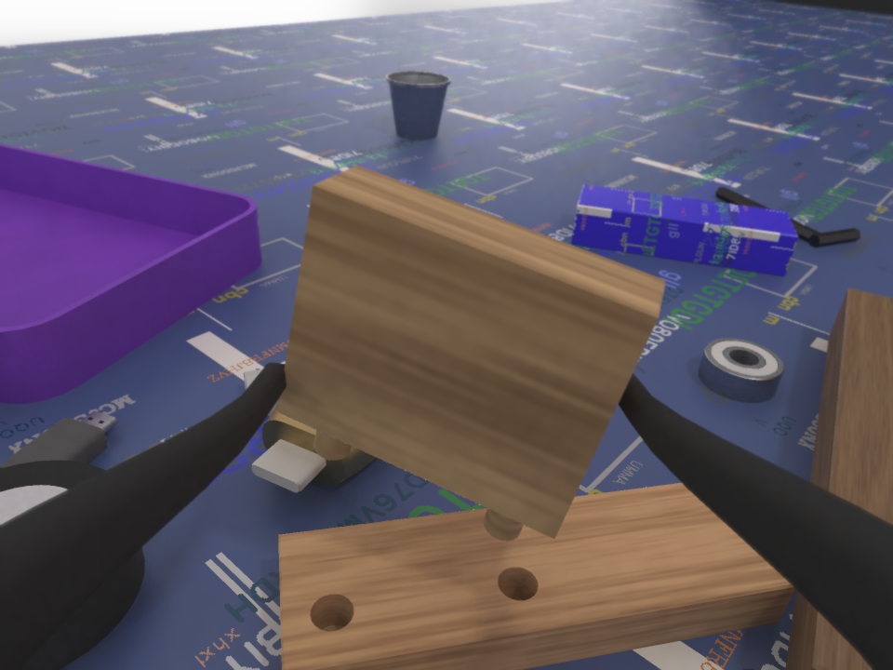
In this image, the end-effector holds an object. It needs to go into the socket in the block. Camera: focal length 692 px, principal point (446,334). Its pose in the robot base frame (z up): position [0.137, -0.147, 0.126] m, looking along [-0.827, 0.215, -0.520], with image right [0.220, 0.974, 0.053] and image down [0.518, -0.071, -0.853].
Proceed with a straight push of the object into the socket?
No. Tilt the object's rear end 11 deg to the left, pivoting on its leading end. Turn it 33 deg anticlockwise, as seen from its rear end. Shift the object 3.7 mm to the right and 11.8 mm nearer to the camera. Then push it straight in.

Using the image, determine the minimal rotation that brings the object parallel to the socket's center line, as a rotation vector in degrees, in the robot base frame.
[11, -2, 0]

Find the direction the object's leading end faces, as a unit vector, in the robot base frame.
[-0.04, -0.19, -0.98]

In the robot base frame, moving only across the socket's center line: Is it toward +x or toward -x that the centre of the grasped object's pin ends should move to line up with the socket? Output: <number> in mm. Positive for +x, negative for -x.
12.3

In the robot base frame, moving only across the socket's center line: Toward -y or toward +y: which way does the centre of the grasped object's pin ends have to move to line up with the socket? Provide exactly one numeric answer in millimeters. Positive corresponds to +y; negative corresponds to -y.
1.0

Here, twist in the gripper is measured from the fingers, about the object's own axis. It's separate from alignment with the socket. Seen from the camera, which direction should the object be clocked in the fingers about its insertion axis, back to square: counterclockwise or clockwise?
counterclockwise
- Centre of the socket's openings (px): (427,597)
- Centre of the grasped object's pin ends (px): (414,487)
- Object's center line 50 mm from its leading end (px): (482,263)
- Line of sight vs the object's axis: 47 deg
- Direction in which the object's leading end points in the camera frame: [-0.24, 0.83, 0.50]
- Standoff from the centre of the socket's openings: 17.4 mm
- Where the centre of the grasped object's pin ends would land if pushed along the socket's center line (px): (411,549)
